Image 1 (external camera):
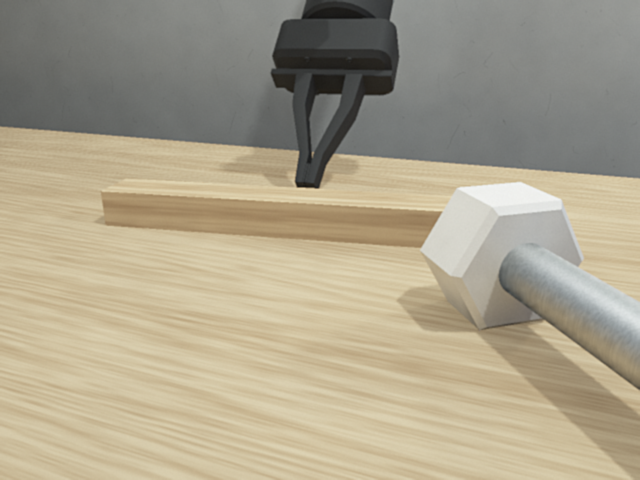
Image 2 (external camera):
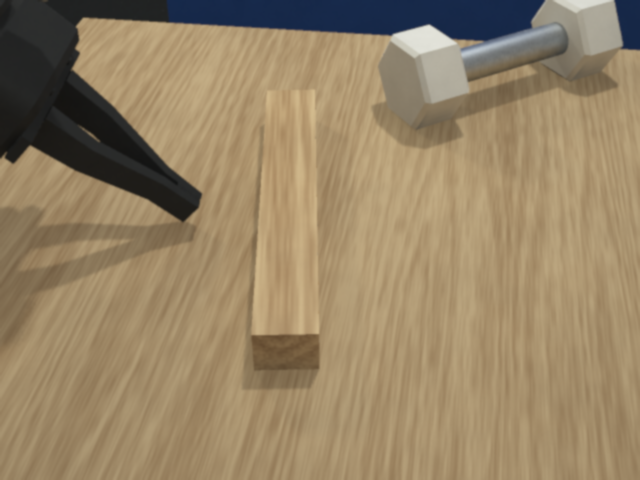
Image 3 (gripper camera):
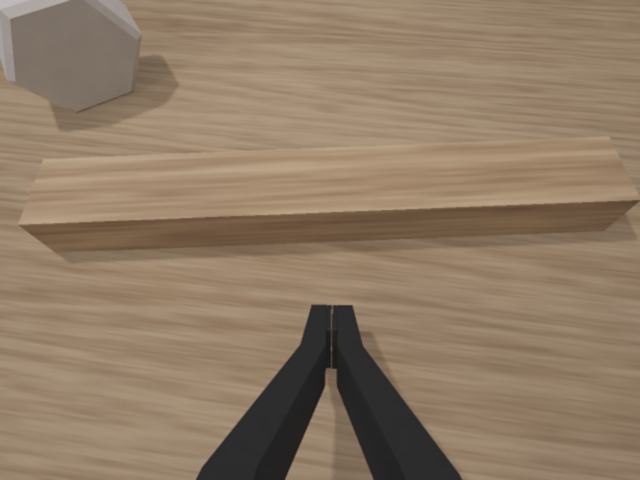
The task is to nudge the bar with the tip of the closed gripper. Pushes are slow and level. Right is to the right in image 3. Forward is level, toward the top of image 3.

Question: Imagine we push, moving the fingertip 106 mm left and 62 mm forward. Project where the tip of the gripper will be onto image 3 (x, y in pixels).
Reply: [89, 187]

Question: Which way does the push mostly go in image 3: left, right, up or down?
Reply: left

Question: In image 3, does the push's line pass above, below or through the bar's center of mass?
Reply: Below it

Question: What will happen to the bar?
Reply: It slides, and turns clockwise by about 10° (seen from above).

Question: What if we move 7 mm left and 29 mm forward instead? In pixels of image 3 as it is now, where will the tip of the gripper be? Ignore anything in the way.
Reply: [313, 251]
